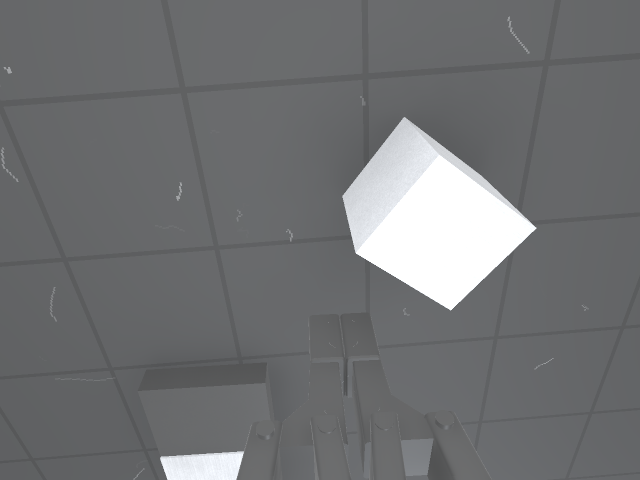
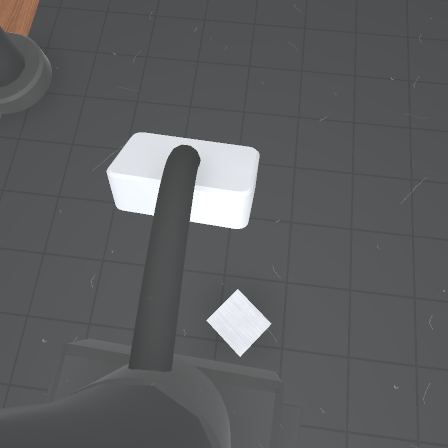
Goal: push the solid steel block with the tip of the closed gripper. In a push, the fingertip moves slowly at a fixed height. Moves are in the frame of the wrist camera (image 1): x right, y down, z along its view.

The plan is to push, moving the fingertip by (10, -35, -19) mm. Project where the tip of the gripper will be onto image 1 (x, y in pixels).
(373, 232)

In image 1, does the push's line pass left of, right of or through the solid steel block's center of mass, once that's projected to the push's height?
Left of it

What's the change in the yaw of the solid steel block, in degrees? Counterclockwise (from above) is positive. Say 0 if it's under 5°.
-31
